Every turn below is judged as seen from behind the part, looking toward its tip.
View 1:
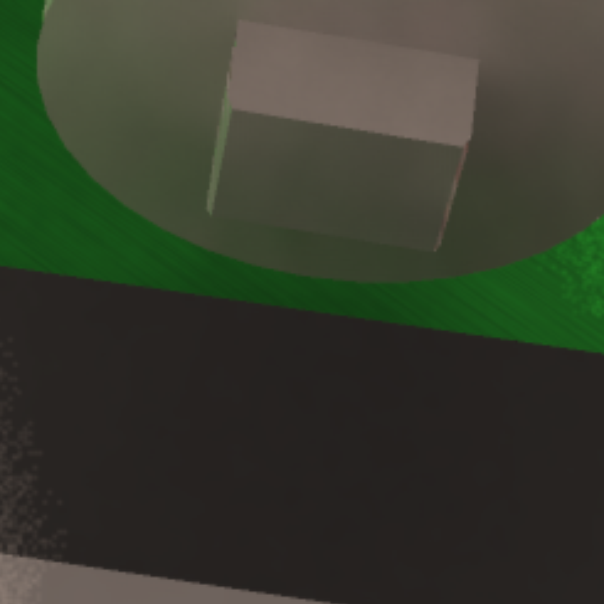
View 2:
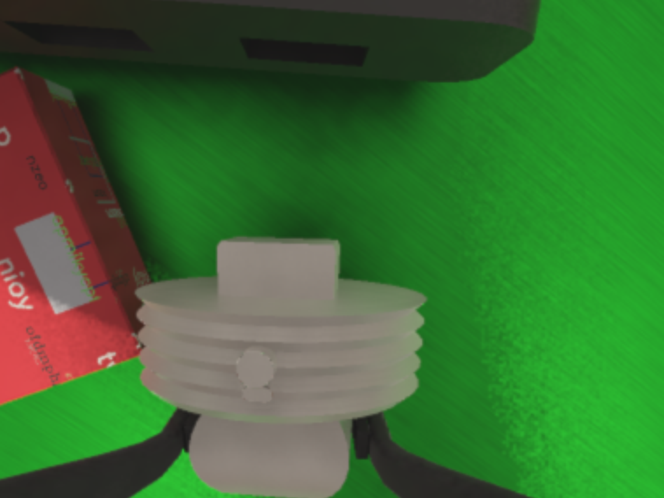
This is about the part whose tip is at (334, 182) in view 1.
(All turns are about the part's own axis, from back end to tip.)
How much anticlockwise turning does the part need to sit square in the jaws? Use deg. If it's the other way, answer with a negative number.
-5

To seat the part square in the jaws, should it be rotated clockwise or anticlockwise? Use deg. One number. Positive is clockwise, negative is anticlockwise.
+5
